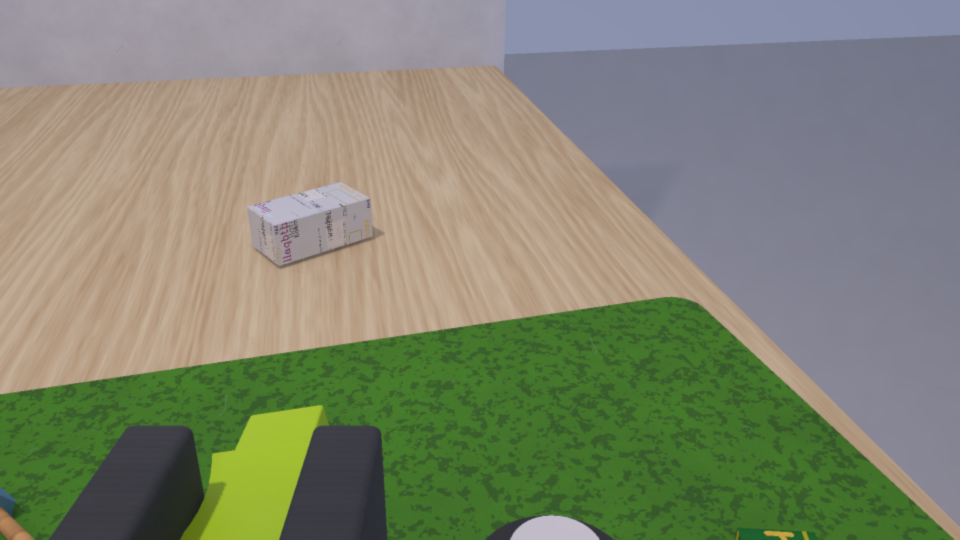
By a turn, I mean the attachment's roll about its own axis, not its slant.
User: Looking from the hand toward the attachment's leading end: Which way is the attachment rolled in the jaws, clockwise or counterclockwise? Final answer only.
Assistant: counterclockwise
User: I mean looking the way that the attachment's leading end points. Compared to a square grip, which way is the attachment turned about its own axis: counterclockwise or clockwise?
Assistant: counterclockwise
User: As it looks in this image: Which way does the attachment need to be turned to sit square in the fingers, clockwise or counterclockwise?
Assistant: clockwise
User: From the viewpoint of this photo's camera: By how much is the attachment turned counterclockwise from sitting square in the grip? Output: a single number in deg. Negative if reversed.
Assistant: 10
